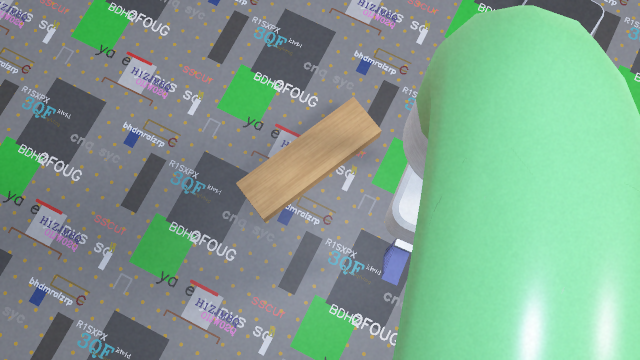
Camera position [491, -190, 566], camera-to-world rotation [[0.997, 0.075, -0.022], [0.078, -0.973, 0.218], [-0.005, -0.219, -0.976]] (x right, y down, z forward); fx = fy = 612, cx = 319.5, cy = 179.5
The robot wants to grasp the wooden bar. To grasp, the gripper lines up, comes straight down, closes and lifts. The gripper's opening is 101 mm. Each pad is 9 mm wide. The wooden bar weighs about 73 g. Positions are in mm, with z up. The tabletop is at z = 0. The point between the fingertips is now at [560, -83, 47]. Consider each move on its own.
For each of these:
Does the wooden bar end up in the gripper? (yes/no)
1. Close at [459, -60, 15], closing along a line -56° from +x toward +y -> yes
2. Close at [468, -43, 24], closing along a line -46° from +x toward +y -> no
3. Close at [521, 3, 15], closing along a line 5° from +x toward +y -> no
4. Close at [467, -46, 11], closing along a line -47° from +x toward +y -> yes
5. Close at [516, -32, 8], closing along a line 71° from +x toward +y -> no
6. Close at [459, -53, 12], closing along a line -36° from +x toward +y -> yes
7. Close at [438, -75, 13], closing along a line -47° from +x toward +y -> yes
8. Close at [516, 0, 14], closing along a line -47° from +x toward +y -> yes
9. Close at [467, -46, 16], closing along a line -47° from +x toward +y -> yes
